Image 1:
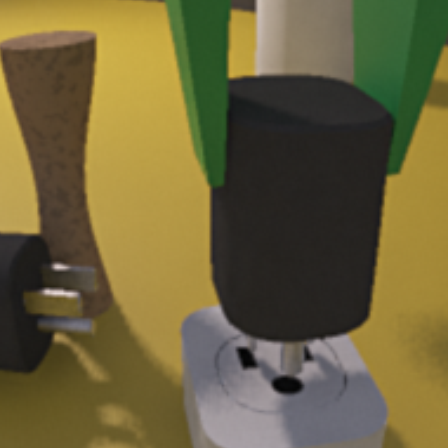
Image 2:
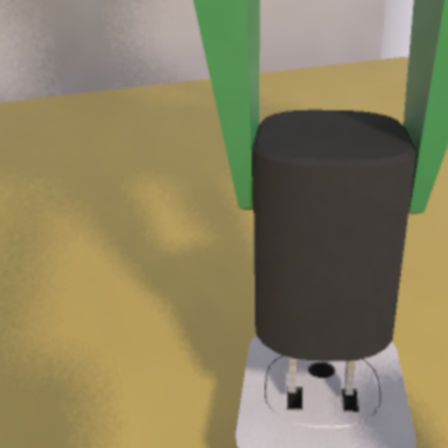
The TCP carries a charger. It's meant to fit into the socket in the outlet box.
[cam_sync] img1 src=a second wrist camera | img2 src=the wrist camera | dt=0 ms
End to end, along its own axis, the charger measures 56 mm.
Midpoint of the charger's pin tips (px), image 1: (284,354)
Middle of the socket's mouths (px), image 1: (280,368)
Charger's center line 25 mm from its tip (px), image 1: (289,250)
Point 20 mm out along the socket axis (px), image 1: (284,289)
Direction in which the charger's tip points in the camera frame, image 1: [-0.01, 0.86, 0.51]
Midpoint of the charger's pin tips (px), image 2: (320,372)
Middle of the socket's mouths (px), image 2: (322,384)
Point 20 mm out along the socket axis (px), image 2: (325,312)
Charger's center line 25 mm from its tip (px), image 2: (325,277)
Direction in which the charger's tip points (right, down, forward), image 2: [-0.01, 0.86, 0.51]
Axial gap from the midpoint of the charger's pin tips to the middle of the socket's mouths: 3.7 mm
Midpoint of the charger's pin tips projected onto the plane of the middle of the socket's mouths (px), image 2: (319,384)
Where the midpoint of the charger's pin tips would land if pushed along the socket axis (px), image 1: (283,367)
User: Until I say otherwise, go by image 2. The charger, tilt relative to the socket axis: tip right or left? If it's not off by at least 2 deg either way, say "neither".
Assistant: neither
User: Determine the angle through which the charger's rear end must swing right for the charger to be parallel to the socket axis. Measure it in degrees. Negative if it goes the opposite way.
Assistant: 0
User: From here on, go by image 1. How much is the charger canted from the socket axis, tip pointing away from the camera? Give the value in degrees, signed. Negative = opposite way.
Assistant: 0
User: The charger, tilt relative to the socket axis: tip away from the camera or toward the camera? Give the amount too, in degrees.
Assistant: 0 deg
